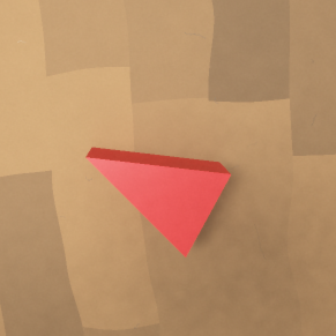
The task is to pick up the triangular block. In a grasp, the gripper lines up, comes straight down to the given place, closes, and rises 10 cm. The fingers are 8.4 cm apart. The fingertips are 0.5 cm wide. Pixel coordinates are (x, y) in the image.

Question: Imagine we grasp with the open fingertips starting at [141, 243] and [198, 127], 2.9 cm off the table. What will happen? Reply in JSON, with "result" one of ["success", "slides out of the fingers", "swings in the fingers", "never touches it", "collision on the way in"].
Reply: {"result": "success"}
